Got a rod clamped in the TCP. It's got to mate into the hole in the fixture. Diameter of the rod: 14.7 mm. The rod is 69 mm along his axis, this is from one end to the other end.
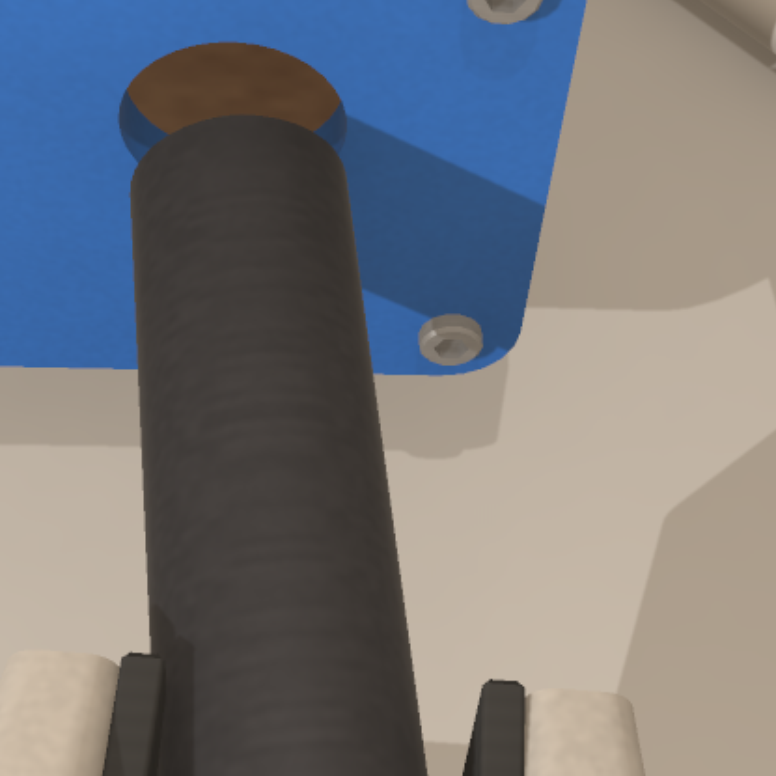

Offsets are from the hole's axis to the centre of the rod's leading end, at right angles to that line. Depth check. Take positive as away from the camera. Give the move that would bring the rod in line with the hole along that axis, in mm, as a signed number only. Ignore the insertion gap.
-2.8
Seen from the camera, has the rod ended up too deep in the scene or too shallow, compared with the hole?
Too deep
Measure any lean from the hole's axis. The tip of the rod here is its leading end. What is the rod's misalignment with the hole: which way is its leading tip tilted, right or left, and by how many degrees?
Left, 5 degrees
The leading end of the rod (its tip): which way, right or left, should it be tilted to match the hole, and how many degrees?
Right, 5°
